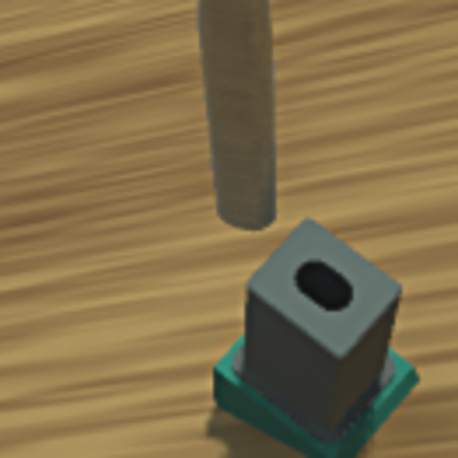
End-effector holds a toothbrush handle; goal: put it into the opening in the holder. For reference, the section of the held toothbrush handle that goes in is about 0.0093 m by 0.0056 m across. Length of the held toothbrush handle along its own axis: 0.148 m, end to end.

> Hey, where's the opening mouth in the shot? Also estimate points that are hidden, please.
(324, 285)
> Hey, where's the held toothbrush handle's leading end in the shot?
(247, 220)
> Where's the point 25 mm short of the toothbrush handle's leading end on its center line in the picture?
(242, 152)
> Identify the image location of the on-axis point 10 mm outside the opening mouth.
(327, 261)
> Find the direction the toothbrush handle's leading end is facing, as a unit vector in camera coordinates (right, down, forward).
[0.12, 0.40, 0.91]
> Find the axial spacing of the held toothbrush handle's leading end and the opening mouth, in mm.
25.4
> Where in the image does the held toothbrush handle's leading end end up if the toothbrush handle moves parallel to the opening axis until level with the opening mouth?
(244, 285)
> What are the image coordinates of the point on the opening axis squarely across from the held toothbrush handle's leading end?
(332, 220)
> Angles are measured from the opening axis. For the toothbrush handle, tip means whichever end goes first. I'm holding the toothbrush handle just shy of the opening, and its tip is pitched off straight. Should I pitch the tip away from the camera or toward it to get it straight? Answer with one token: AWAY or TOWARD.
TOWARD
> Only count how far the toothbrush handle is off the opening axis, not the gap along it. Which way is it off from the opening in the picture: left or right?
Left
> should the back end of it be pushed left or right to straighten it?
right
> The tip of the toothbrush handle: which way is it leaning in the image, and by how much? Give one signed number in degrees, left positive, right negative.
-2°
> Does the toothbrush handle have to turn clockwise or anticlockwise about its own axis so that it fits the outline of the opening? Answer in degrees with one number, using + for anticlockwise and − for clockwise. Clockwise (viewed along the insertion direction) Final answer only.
-27
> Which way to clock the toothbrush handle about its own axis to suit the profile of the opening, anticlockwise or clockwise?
clockwise
